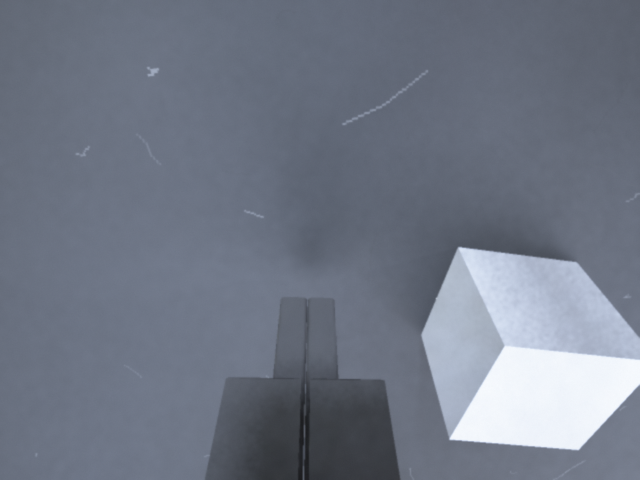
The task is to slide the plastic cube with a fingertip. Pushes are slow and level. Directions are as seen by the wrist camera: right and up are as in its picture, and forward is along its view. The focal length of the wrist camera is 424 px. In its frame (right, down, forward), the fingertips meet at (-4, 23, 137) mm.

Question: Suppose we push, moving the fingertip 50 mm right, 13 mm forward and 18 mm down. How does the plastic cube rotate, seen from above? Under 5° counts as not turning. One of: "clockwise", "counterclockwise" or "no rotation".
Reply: counterclockwise
